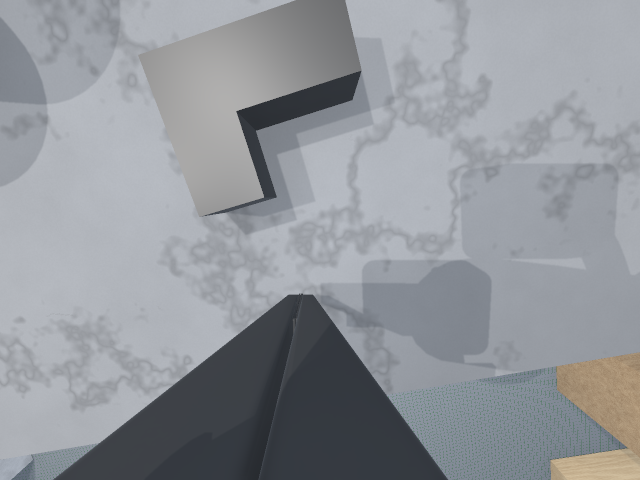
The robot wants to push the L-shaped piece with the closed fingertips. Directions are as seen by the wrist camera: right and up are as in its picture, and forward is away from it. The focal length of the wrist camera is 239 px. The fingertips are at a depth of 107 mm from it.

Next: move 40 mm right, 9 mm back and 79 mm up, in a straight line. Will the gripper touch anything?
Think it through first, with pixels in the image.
Path of the gripper's tip: (301, 305) to (397, 118)
Height above the table: 18 mm to 13 mm
Nothing is in the way.
Answer: No

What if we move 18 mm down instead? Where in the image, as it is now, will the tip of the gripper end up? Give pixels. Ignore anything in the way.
(301, 344)

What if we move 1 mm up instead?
(300, 303)

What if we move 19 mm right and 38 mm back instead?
(357, 340)
